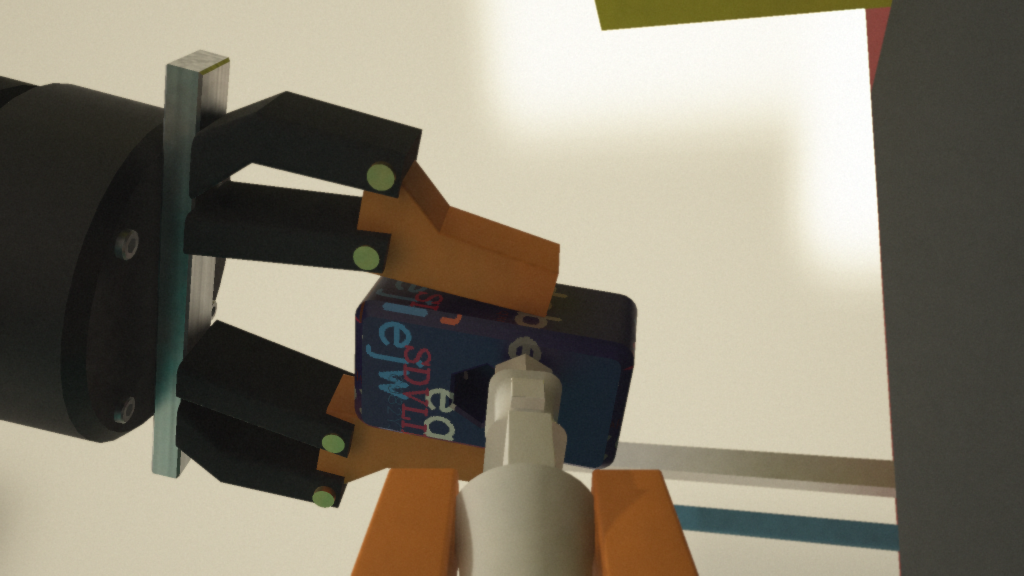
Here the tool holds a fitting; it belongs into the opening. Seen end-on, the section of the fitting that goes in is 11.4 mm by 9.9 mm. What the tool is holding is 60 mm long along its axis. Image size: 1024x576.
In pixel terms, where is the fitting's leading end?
(522, 379)
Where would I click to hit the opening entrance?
(483, 396)
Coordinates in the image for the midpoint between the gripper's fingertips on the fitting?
(524, 505)
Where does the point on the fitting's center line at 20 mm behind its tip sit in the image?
(523, 453)
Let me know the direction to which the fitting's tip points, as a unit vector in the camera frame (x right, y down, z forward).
[-0.01, -0.45, 0.89]
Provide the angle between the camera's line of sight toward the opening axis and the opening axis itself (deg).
37 degrees
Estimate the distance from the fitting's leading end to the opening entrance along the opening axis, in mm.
2.0 mm
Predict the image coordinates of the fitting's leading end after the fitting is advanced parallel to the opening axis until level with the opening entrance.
(524, 373)
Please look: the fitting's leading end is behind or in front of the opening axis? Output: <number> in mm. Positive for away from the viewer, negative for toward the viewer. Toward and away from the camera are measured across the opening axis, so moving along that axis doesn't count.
-7.6
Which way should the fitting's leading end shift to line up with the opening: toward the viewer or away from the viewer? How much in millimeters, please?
away, 7.6 mm
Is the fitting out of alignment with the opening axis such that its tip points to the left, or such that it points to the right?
left
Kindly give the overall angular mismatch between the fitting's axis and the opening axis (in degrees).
10 degrees
